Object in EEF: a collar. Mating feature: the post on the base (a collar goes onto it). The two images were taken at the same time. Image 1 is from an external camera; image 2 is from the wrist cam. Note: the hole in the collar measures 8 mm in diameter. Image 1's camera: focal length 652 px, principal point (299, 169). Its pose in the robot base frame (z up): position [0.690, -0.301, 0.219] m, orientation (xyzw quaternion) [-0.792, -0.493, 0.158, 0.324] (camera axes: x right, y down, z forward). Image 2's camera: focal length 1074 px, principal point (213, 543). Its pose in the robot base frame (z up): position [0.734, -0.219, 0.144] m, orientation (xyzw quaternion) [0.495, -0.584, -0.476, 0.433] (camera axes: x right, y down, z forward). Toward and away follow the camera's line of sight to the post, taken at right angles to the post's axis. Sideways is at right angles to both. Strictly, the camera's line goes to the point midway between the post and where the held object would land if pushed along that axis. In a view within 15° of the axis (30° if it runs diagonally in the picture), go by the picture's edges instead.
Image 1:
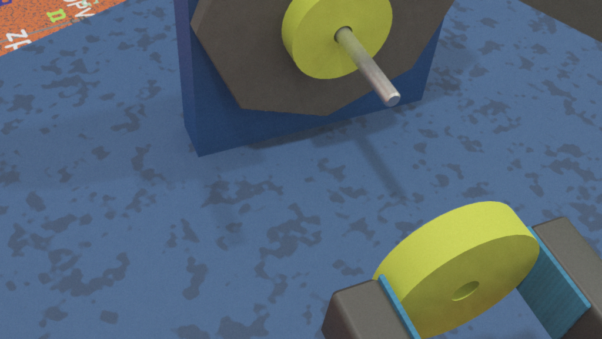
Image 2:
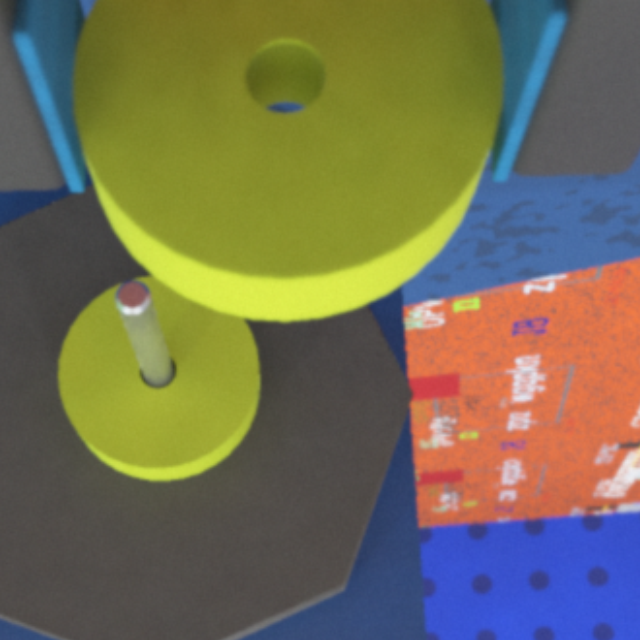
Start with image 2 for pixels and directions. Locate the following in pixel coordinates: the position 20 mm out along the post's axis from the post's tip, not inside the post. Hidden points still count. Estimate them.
(115, 245)
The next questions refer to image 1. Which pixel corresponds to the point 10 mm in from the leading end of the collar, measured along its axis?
(463, 288)
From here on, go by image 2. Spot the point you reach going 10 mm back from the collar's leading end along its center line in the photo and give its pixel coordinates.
(285, 81)
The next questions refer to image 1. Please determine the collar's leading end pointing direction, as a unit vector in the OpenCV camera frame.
[-0.40, -0.70, 0.59]
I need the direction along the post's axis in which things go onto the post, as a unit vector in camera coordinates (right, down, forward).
[-0.40, -0.70, 0.59]
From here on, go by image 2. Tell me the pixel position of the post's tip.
(132, 295)
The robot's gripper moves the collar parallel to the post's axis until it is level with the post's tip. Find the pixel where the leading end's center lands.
(283, 352)
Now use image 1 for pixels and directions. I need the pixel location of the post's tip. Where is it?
(393, 101)
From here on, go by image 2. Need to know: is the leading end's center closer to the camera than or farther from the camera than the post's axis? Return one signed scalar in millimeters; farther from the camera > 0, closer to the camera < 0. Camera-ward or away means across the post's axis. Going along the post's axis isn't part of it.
-15.3
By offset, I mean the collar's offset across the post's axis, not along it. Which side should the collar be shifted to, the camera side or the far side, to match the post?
The far side, 15.3 mm.
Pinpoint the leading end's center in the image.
(285, 135)
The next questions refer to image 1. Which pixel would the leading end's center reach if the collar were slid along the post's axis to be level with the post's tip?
(330, 91)
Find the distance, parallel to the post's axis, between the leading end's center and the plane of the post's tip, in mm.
68.7 mm
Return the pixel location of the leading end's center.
(442, 257)
